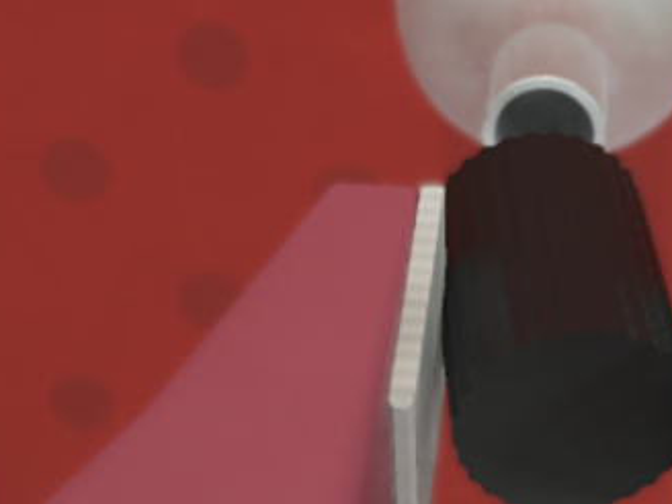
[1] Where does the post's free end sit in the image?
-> [544, 135]

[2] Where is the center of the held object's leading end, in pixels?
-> [537, 220]

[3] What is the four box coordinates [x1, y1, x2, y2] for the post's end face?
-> [482, 77, 605, 191]

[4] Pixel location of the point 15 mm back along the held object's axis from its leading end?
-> [561, 347]

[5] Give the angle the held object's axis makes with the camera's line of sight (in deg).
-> 37°

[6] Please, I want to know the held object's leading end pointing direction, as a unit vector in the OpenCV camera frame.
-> [-0.17, -0.57, 0.80]

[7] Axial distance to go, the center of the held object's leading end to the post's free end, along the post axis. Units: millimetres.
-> 15.7 mm

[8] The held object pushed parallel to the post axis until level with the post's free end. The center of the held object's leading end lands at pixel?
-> [544, 143]

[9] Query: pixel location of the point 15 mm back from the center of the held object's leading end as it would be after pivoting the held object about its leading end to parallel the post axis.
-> [529, 312]

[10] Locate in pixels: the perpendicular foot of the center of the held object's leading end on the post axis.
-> [537, 211]

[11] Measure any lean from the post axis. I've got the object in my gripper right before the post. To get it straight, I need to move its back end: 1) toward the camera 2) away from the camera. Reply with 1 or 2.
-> 1

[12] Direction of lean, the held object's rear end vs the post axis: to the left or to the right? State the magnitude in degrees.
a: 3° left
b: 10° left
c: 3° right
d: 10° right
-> d

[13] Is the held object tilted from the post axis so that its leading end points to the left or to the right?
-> left

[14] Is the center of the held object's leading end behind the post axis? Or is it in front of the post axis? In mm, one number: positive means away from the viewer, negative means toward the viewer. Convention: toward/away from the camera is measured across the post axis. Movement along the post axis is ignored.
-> 0.7

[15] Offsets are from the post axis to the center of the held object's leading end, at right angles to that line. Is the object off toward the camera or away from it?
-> away
